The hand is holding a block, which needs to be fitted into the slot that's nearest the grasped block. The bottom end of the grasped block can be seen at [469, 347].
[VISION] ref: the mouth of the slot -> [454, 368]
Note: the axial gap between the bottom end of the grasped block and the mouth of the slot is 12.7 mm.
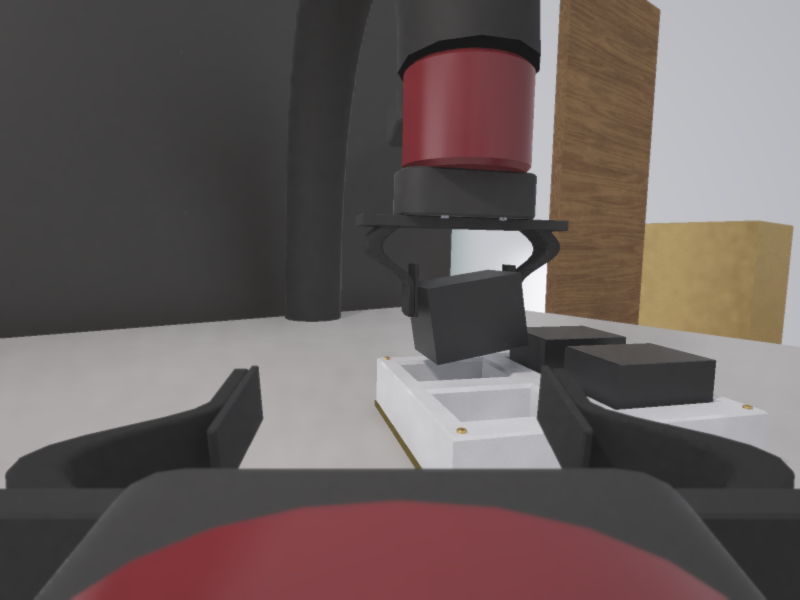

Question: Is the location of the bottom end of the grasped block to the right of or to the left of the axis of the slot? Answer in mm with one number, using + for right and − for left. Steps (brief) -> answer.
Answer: Bottom at [469, 347], slot at [454, 368]
Gap along the axis ≈ 12.7 mm
Pushed straight in, it lands at [468, 369]
Its miss has a component of 14.0 px right
Scale that way ≈ 1.71 px/mm
Offset = 14.0 / 1.71 = 8.2 mm
=> 8.2
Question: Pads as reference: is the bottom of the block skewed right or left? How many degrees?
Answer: right, 9 degrees
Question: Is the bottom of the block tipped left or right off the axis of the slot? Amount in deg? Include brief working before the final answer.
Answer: Bottom at [469, 347]
30 mm back along its center line: [462, 297]
If it were straight, that would be at [470, 296]
The difference has a component of 8.0 px left
At about 1.75 px/mm, that's 8.0 / 1.75 = 4.6 mm
Its upper end leans asin(4.6 / 30) = 9° that way, so its bottom points right
=> right, 9 degrees
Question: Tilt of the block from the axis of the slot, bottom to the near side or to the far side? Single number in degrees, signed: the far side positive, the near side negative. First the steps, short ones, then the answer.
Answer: If it were straight, the block would be seen about 79° from end-on
It's seen about 75° from end-on
Its upper end leans 79 - 75 = 4° to the near side, so its bottom points to the far side
=> 4
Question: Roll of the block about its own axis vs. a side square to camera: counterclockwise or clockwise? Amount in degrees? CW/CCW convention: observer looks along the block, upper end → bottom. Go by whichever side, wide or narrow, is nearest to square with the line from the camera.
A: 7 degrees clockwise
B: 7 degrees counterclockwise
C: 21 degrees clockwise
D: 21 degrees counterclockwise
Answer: D
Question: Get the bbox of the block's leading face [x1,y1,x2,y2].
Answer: [415, 333, 528, 365]
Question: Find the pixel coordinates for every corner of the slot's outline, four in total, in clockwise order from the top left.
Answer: [399, 361], [482, 358], [514, 375], [420, 380]
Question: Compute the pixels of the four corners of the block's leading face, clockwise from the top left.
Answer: [415, 349], [495, 333], [528, 345], [437, 365]
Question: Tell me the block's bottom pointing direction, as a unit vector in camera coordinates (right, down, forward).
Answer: [0.14, 0.98, 0.14]
